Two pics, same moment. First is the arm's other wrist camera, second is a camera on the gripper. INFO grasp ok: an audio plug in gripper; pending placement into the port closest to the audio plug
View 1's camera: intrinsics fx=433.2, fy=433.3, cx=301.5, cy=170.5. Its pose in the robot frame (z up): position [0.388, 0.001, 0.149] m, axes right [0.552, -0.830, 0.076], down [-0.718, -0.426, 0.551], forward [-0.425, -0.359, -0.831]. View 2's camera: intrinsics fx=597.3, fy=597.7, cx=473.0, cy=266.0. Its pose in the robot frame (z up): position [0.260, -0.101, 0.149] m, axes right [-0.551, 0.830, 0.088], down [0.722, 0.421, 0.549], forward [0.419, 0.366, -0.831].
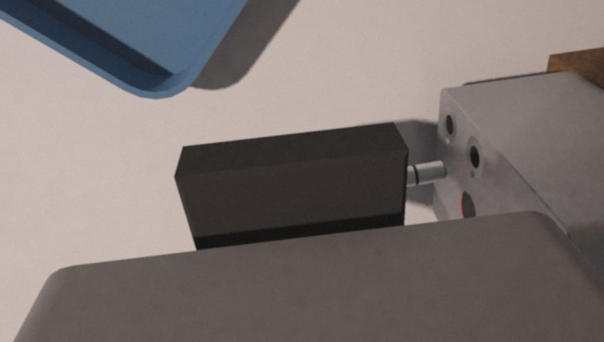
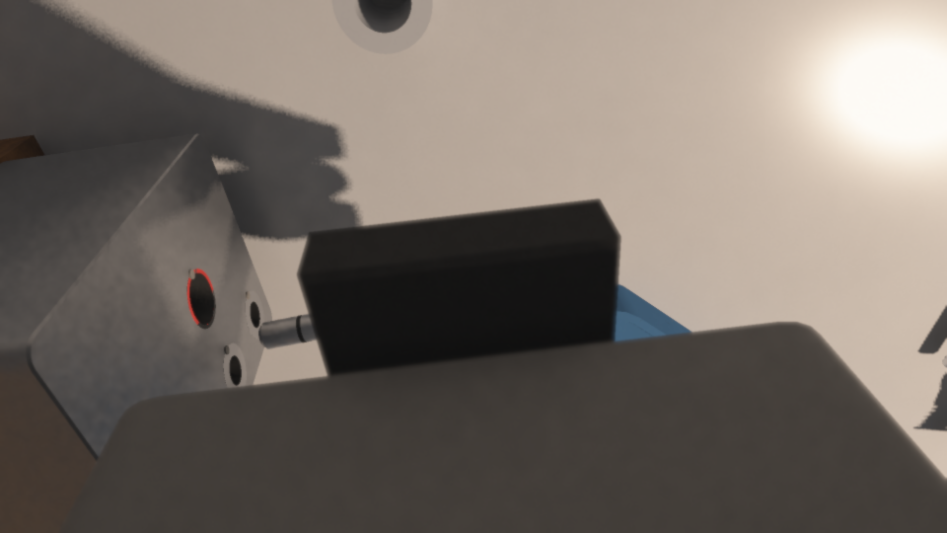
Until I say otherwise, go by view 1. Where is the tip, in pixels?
(444, 169)

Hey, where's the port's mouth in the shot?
(474, 157)

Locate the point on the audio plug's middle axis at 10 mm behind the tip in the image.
(412, 175)

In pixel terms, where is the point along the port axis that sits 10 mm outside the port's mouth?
(441, 161)

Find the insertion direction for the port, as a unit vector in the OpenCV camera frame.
[0.99, -0.14, 0.00]

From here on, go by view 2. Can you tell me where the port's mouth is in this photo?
(235, 370)

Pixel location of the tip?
(262, 336)

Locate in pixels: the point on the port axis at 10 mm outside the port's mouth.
(278, 364)

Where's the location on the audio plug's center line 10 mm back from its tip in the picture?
(305, 328)

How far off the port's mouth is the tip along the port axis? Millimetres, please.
7 mm

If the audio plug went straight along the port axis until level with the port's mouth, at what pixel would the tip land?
(230, 341)

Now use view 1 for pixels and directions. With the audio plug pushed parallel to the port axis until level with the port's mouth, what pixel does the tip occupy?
(468, 166)

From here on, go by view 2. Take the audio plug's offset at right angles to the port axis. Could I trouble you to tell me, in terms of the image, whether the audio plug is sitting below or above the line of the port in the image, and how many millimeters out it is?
Above, 7 mm

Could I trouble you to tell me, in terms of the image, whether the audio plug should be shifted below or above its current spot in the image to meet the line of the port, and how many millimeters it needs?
Below, 7 mm

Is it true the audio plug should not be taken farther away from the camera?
No
